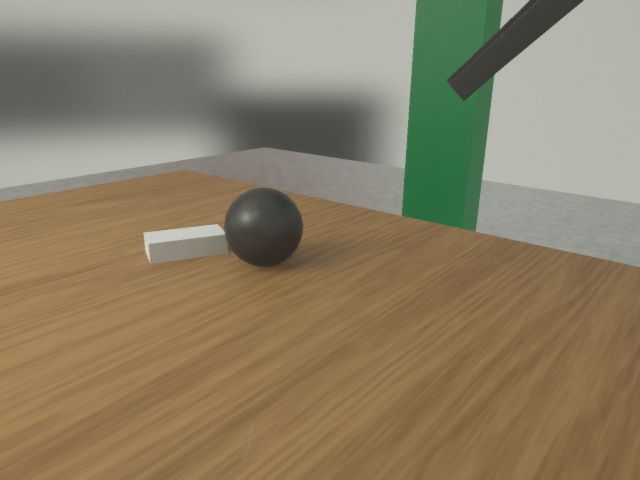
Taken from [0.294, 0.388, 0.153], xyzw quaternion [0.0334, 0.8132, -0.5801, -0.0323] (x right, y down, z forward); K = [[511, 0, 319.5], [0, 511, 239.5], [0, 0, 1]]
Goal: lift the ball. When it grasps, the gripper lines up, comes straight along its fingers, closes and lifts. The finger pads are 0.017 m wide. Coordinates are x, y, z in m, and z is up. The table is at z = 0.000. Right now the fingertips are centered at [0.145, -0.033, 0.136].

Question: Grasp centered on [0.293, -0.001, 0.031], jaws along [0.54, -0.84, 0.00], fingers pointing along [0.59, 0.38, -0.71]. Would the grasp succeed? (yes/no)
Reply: yes
